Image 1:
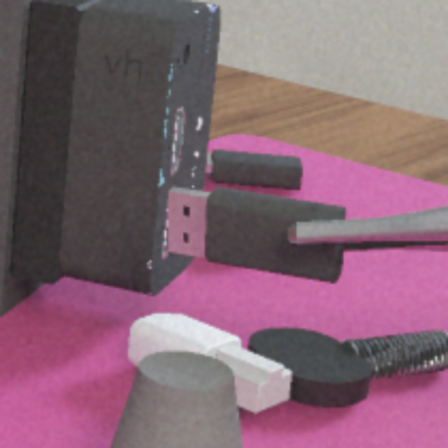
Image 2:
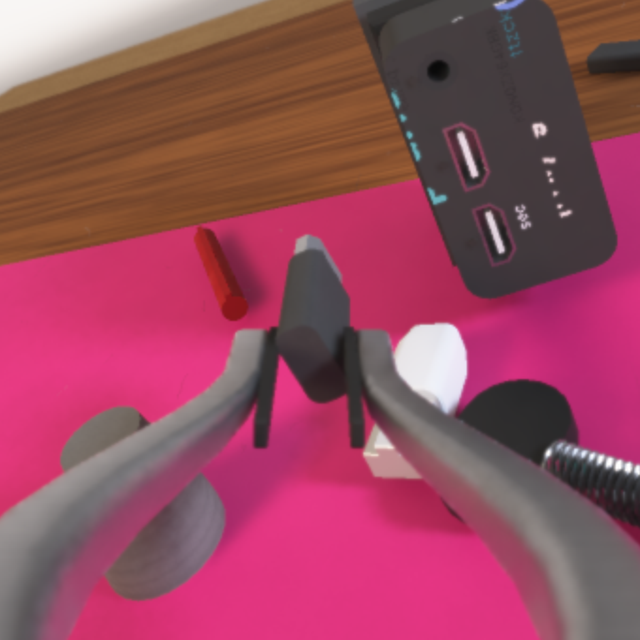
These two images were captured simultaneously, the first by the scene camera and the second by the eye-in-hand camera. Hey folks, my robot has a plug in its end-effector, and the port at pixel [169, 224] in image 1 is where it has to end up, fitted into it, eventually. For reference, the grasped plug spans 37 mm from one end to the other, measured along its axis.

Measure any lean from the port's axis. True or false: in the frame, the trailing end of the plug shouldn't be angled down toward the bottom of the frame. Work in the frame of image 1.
False
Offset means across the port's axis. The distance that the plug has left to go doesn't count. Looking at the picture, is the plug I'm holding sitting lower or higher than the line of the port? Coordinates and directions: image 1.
higher
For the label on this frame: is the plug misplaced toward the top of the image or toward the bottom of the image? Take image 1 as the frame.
Top
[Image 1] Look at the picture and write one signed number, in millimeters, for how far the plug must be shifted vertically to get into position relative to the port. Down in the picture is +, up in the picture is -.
+1.5 mm
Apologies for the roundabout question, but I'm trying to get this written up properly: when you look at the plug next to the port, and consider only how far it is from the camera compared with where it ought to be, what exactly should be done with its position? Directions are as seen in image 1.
Move it farther from the camera
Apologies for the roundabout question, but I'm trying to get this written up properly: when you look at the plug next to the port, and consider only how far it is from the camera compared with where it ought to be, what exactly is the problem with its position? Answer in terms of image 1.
It's too close to the camera
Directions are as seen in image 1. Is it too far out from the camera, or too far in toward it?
Too far in toward the camera, 39.5 mm.
